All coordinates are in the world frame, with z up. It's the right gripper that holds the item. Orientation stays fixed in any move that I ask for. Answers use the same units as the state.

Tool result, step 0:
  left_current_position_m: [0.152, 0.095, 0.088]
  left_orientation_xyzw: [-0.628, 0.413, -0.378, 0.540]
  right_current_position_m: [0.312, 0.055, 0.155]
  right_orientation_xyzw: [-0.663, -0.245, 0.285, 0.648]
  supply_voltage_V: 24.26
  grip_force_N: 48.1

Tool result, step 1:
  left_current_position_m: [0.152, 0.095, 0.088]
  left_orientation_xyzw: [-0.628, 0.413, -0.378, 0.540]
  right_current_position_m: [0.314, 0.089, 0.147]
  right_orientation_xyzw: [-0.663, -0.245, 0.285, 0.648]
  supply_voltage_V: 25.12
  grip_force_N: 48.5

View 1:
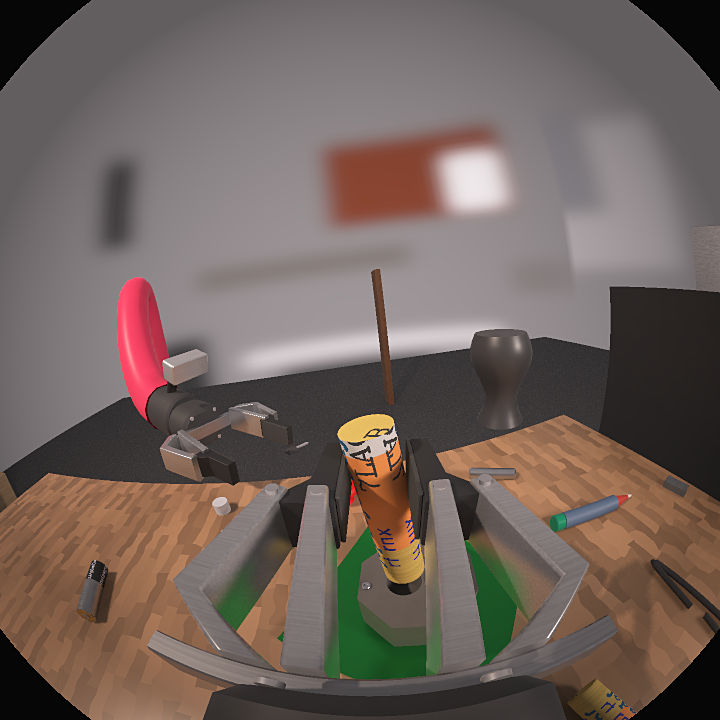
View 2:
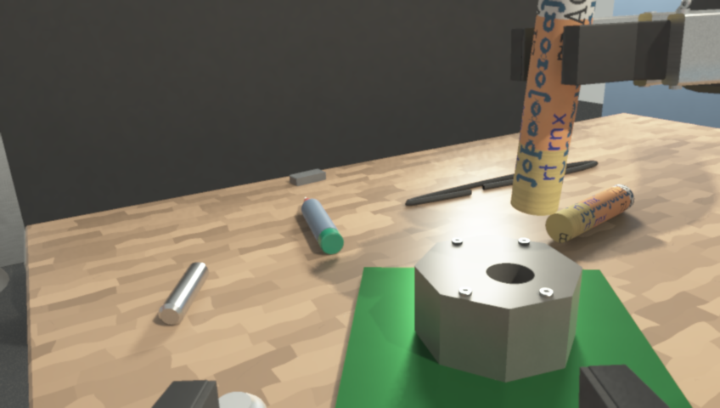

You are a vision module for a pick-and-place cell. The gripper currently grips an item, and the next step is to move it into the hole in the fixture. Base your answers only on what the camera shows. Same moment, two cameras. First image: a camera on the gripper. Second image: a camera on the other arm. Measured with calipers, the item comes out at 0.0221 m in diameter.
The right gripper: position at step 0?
[0.312, 0.055, 0.155]
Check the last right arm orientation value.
[-0.663, -0.245, 0.285, 0.648]
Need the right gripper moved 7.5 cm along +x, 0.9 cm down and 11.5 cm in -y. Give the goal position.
[0.389, -0.026, 0.138]
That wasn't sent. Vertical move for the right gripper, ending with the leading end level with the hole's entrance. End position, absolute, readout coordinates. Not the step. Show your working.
Now at [0.314, 0.089, 0.147]
Move by [0.000, 0.000, -0.033]
x: 0.314 + 0.000 = 0.314
y: 0.089 + 0.000 = 0.089
z: 0.147 - 0.033 = 0.114
=> [0.314, 0.089, 0.114]
